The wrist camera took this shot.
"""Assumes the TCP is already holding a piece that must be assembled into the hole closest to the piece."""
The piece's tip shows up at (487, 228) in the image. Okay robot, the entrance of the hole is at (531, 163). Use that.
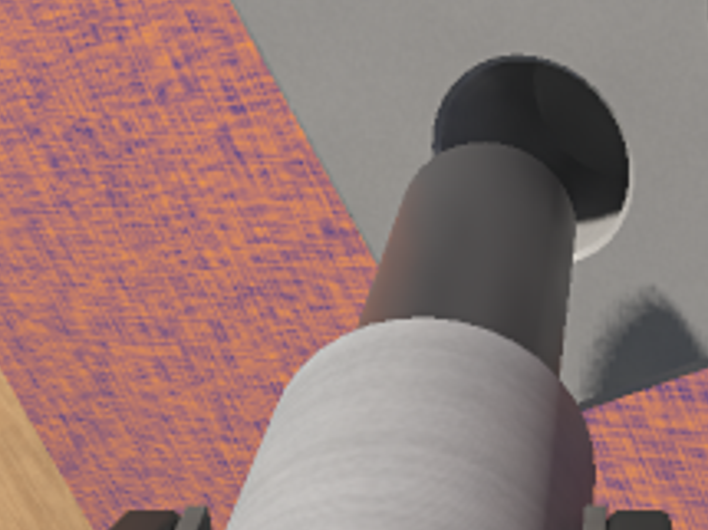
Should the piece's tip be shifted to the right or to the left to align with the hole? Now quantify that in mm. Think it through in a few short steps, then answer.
Tip at (487, 228), hole at (531, 163)
Gap along the axis ≈ 13.8 mm
Pushed straight in, it lands at (533, 187)
Its miss has a component of 1.4 px to the right
Scale that way ≈ 7.83 px/mm
Offset = 1.4 / 7.83 = 0.2 mm
Answer: 0.2 mm left
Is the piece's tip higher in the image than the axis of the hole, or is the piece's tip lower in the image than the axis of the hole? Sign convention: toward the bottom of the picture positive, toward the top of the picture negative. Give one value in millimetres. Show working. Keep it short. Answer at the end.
Tip at (487, 228), hole at (531, 163)
Gap along the axis ≈ 13.8 mm
Pushed straight in, it lands at (533, 187)
Its miss has a component of 24.2 px toward the bottom of the picture
Scale that way ≈ 8.05 px/mm
Offset = 24.2 / 8.05 = 3.0 mm
Answer: +3.0
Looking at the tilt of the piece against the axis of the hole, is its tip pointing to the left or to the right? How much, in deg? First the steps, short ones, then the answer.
Tip at (487, 228)
50 mm back along its center line: (440, 433)
If it were straight, that would be at (267, 421)
The difference has a component of 161.9 px to the right
At about 10.18 px/mm, that's 161.9 / 10.18 = 15.9 mm
Its rear end leans asin(15.9 / 50) = 19° that way, so its tip points to the left
Answer: 19 degrees left
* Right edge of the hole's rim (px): (627, 174)
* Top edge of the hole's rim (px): (527, 62)
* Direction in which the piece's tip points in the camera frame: [0.00, -0.51, 0.86]
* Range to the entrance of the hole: 21.5 cm
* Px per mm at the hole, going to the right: 7.9
